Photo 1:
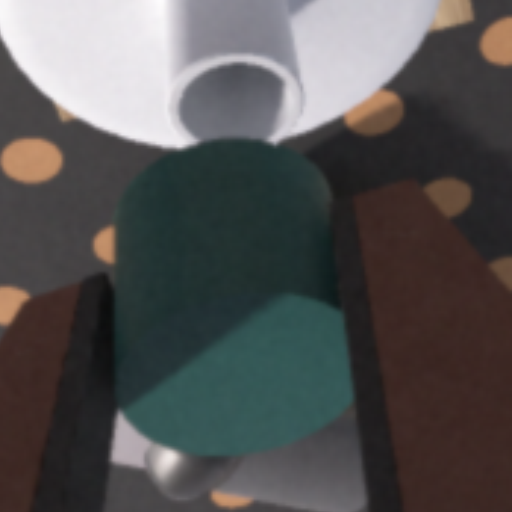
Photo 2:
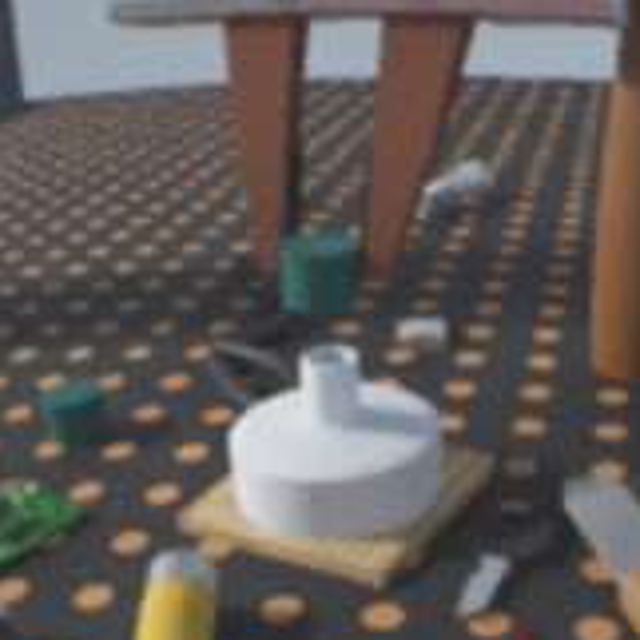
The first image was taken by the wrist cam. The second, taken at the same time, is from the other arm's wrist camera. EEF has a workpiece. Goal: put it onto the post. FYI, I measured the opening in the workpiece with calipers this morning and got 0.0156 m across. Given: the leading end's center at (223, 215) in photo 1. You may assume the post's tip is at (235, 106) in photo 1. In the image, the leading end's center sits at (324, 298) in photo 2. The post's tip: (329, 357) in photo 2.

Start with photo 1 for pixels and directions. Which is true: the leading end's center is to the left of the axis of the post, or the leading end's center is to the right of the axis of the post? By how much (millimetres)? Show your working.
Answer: Leading end at (223, 215), post at (235, 106)
Gap along the axis ≈ 14.1 mm
Pushed straight on, it lands at (213, 93)
Its miss has a component of 20.7 px left
Scale that way ≈ 10.33 px/mm
Offset = 20.7 / 10.33 = 2.0 mm
=> Left, 2.0 mm
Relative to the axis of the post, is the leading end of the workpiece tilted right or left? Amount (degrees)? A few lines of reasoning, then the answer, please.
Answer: Leading end at (223, 215)
10 mm back along its center line: (237, 326)
If it were straight, that would be at (232, 326)
The difference has a component of 4.8 px right
At about 13.24 px/mm, that's 4.8 / 13.24 = 0.4 mm
Its tail end leans asin(0.4 / 10) = 2° that way, so its leading end points left
=> Left, 2 degrees
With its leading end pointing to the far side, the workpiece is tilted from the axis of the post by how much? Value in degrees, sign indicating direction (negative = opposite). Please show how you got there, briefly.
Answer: Leading end at (223, 215)
10 mm back along its center line: (237, 326)
If it were straight, that would be at (232, 326)
The difference has a component of 0.2 px to the far side
At about 8.58 px/mm, that's 0.2 / 8.58 = 0.0 mm
Its tail end leans asin(0.0 / 10) = 0° that way
=> 0
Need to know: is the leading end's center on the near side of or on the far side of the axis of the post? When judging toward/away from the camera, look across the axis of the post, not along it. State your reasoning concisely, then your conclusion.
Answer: Photo 1: leading end at (223, 215), post at (235, 106)
Photo 2: leading end at (324, 298), post at (329, 357)
Let g be the gap along the axis, d the offset away from photo 1's camera, and s the offset to the right in photo 1
s ≈ -2.0 mm
In photo 1 it looks 8.6 mm out along the axis: 0.71 g + 0.71 d + 0.01 s = 8.6
In photo 2 it looks 14.1 mm out along the axis: 0.92 g - 0.28 d - 0.28 s = 14.1
Solving: g = 14.1 mm, d = -2.0 mm
=> Near side
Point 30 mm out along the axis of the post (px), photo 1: (268, 417)
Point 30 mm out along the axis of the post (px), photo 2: (320, 238)
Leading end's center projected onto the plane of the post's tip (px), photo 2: (328, 352)
